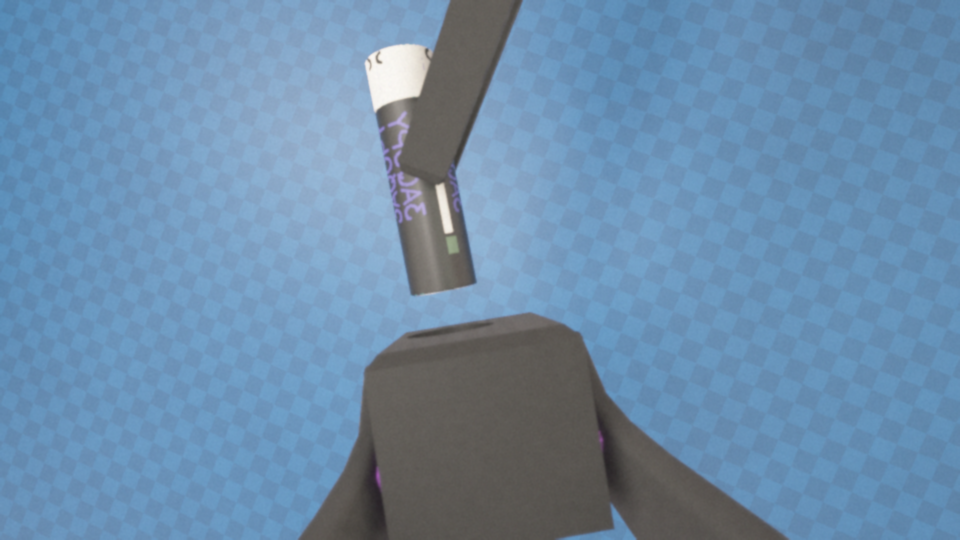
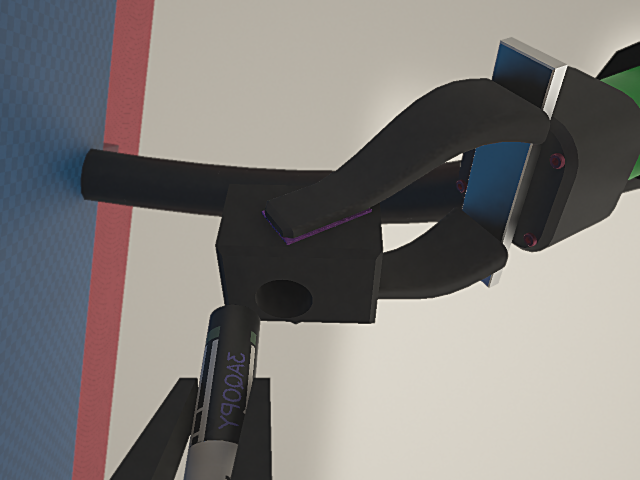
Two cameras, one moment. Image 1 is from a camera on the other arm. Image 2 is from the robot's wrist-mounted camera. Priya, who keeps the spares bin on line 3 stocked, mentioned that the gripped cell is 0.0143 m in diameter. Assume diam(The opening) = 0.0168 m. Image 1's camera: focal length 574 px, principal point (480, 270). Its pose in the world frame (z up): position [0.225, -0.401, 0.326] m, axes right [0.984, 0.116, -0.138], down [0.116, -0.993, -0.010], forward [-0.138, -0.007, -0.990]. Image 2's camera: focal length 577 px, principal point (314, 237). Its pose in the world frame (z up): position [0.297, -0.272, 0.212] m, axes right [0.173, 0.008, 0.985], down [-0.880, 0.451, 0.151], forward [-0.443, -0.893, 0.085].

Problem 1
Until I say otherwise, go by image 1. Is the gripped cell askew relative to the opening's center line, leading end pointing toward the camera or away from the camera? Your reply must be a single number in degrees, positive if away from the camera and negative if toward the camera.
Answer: 1.9
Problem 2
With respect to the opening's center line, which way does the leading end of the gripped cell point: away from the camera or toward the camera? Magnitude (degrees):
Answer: 1.9° away
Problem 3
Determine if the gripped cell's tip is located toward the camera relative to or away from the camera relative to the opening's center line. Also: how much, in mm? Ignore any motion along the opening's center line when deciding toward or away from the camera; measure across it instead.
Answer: 13.2 mm away
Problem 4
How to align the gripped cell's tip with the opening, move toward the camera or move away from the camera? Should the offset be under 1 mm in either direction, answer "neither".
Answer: toward
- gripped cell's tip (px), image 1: (444, 290)
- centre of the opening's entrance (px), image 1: (450, 330)
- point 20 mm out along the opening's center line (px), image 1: (433, 225)
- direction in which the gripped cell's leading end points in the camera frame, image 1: [0.19, 0.98, 0.01]
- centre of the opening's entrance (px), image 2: (283, 299)
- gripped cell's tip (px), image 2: (235, 319)
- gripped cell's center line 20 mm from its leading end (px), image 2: (227, 381)
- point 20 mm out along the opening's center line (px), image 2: (278, 356)
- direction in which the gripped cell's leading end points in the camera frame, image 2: [0.00, -0.70, 0.72]
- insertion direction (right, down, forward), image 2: [0.03, -0.68, 0.74]
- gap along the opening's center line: 7.5 mm
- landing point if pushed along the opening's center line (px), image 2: (238, 299)
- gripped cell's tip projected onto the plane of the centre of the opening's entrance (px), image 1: (449, 325)
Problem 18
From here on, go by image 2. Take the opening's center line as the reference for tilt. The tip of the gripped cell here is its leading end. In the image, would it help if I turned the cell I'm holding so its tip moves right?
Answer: Yes
